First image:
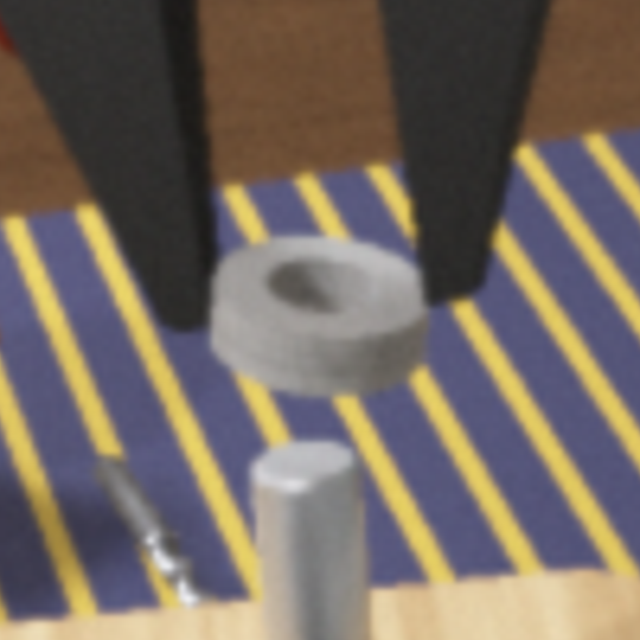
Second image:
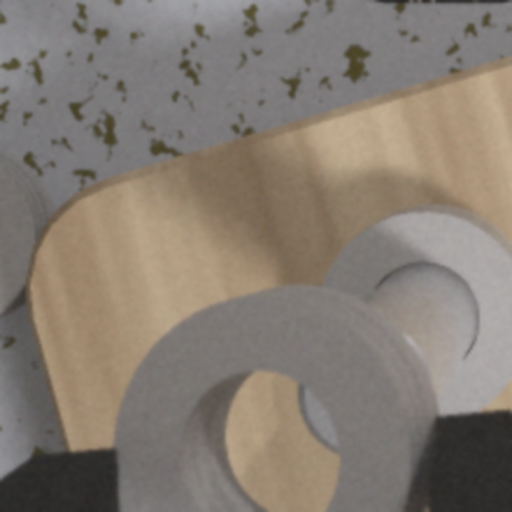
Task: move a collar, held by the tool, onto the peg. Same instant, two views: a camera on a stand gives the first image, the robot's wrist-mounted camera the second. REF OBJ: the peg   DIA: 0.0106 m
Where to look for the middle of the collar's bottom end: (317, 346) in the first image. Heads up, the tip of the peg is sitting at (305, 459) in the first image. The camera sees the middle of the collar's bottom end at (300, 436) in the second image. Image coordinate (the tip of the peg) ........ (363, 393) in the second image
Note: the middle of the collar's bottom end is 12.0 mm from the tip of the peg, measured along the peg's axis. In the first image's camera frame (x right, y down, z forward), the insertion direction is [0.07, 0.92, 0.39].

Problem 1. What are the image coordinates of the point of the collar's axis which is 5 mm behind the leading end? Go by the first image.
(322, 300)

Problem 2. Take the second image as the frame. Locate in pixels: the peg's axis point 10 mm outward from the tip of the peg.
(336, 427)

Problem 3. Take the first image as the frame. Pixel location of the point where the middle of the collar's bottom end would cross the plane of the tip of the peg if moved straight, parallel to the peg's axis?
(325, 460)

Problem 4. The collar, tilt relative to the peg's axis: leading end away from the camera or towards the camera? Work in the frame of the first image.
away

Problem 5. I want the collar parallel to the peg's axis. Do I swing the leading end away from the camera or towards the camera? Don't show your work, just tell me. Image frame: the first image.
towards

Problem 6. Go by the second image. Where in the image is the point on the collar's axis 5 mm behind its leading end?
(269, 452)

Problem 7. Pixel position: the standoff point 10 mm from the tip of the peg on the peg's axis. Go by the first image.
(297, 365)

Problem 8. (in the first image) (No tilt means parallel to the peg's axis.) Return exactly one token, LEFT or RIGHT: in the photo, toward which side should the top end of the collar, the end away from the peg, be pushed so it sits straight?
LEFT

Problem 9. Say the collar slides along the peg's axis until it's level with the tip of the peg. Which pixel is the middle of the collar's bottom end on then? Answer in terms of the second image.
(337, 394)

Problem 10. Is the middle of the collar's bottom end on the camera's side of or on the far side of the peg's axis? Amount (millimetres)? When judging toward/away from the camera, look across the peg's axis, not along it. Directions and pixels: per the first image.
camera's side, 0.4 mm

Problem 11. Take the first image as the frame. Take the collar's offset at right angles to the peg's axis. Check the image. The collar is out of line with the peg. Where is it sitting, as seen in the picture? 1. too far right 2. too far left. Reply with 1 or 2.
1

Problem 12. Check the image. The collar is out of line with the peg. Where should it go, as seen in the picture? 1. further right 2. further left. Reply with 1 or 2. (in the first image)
2
